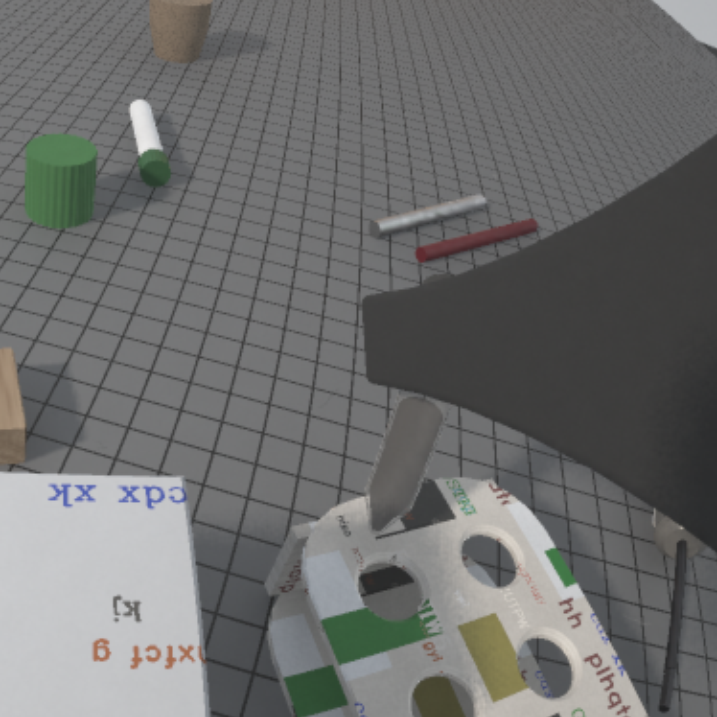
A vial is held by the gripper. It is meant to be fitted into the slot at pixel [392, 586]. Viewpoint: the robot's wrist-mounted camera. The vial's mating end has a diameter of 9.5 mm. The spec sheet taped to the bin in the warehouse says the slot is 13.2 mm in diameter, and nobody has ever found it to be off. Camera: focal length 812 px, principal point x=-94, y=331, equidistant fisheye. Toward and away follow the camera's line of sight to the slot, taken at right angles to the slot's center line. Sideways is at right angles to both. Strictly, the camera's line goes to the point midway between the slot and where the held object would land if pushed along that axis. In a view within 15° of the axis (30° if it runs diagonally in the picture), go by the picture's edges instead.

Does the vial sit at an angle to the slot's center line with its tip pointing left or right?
right
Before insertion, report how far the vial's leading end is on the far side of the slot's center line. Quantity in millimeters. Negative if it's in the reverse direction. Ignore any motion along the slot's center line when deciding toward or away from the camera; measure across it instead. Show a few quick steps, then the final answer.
Tip at x=375, y=530, slot at x=392, y=586
Gap along the axis ≈ 1.3 mm
Pushed straight in, it lands at x=373, y=534
Its miss has a component of 32.8 px to the far side
Scale that way ≈ 4.16 px/mm
Offset = 32.8 / 4.16 = 7.9 mm
Final answer: 7.9
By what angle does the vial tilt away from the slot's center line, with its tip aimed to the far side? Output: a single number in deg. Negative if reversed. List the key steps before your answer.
If it were straight, the vial would be seen about 43° from end-on
It's seen about 47° from end-on
Its upper end leans 47 - 43 = 4° to the far side, so its tip points to the near side
Final answer: -4
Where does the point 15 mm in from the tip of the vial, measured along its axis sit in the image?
x=399, y=470
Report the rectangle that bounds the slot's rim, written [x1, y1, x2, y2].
[360, 556, 424, 617]
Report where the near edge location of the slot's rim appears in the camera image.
x=377, y=611
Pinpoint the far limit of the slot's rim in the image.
x=406, y=562
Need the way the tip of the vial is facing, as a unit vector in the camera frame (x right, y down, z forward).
[0.08, 0.83, 0.55]
